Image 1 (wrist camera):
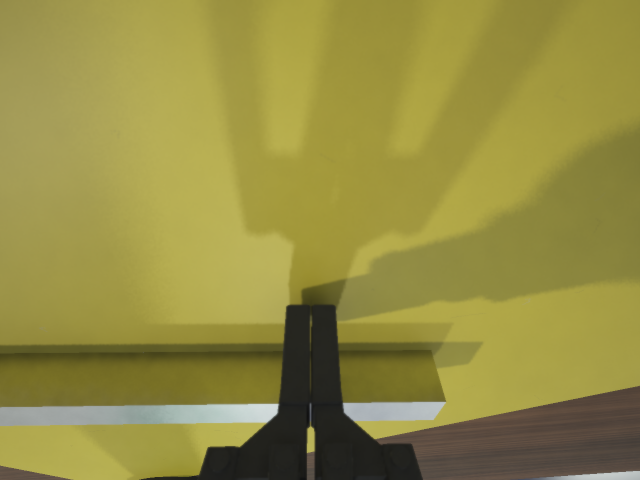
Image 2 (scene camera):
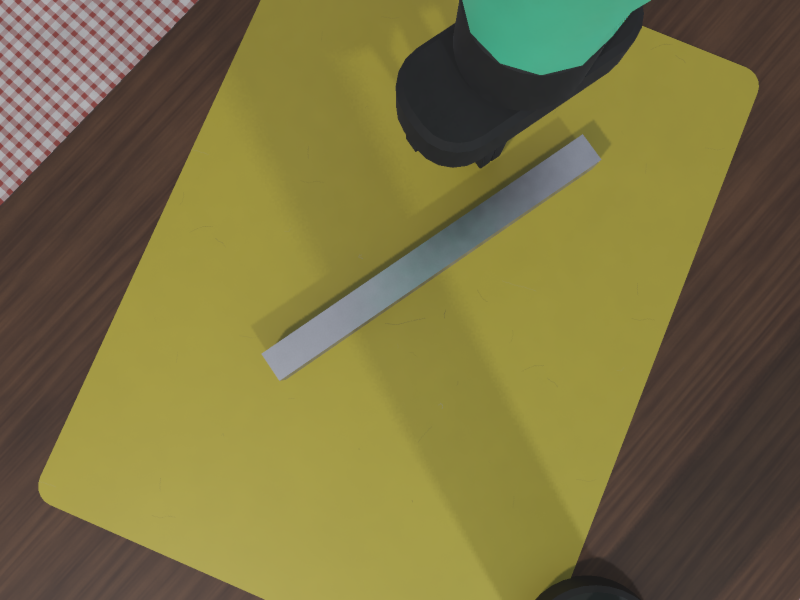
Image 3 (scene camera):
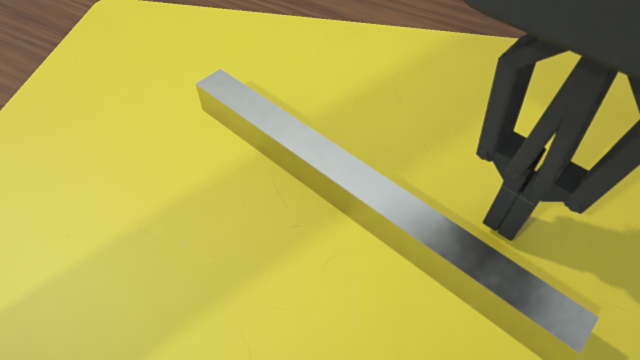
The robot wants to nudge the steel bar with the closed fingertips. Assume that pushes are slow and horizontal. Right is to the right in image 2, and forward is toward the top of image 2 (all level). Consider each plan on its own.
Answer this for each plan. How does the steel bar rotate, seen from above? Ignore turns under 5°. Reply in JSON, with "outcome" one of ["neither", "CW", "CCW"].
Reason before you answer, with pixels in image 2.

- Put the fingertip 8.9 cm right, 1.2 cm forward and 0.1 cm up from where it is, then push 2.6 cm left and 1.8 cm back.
Center of mass: (432, 258)
Path: (618, 130) to (579, 157)
The line of the push goes through the center of mass.
That leaves almost no lever to turn it.
Answer: {"outcome": "neither"}

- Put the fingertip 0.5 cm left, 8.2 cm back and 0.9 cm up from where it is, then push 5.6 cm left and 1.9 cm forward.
Center of mass: (432, 258)
Path: (476, 273) to (385, 243)
Looking along the push, its line passes 0.1 cm left of the center of mass.
That leaves almost no lever to turn it.
Answer: {"outcome": "neither"}

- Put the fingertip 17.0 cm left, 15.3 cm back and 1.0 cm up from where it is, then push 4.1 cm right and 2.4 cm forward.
Center of mass: (432, 258)
Path: (207, 389) to (274, 349)
The line of the push goes through the center of mass.
That leaves almost no lever to turn it.
Answer: {"outcome": "neither"}
